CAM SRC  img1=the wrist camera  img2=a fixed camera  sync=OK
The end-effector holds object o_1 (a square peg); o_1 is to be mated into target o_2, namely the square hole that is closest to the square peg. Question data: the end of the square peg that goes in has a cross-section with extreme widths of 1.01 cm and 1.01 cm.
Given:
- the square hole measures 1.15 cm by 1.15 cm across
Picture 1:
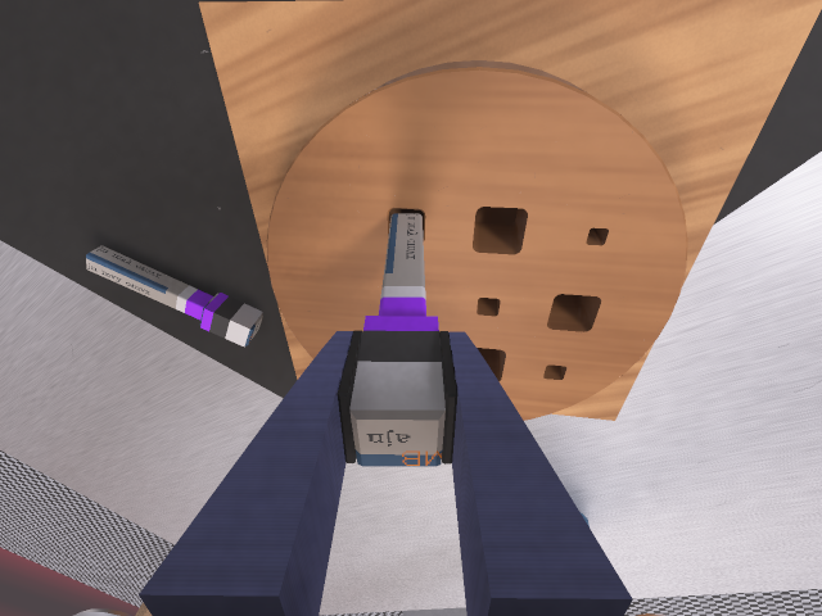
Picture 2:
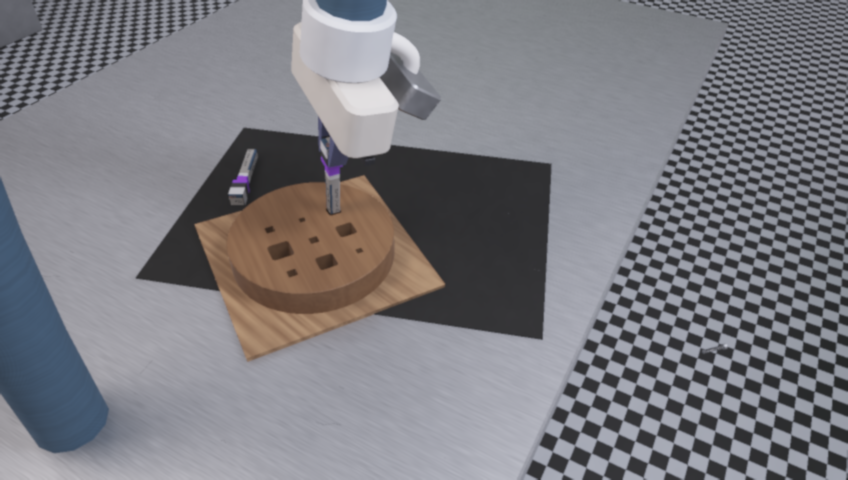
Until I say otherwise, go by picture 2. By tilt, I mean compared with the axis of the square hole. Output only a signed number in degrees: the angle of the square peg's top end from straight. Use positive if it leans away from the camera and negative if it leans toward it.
-7
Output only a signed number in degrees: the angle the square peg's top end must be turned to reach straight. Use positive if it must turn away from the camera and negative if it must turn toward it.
7
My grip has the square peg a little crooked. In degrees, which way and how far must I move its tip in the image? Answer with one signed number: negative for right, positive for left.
-3°
